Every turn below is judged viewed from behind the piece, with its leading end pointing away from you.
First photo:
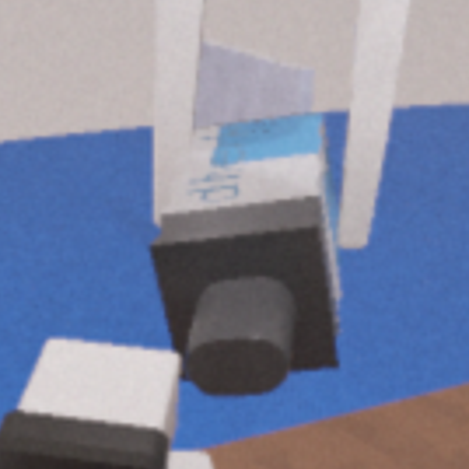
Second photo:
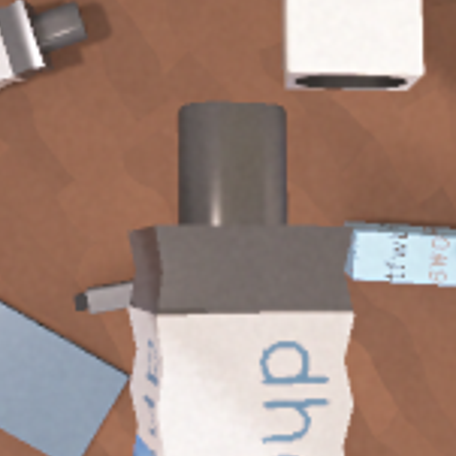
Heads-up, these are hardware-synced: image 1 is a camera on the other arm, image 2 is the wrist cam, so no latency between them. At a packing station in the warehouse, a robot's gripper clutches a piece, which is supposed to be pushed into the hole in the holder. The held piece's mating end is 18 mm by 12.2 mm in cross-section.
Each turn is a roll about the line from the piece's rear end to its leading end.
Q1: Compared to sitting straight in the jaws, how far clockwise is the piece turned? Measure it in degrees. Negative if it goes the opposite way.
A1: 14
